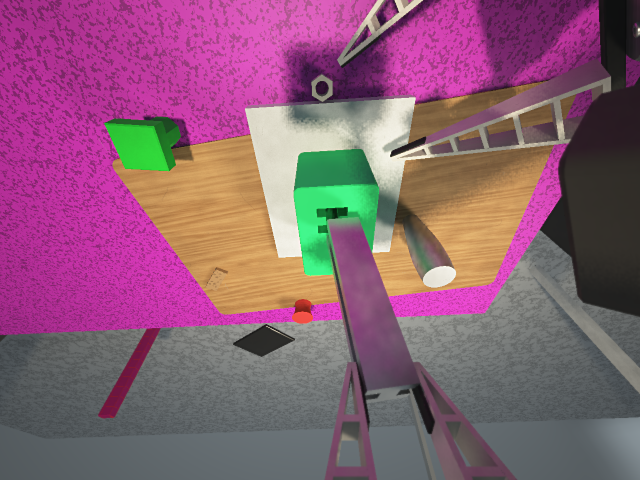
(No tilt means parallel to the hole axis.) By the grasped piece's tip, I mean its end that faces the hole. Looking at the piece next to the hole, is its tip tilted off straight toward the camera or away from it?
Its tip is tilted off toward the camera.
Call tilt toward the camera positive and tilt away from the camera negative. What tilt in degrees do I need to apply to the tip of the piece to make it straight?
-6°
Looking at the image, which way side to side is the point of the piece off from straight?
Left
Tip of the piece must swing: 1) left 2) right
2
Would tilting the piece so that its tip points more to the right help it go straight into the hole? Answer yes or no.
yes
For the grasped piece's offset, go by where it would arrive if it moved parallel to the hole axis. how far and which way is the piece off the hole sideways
6.2 mm right
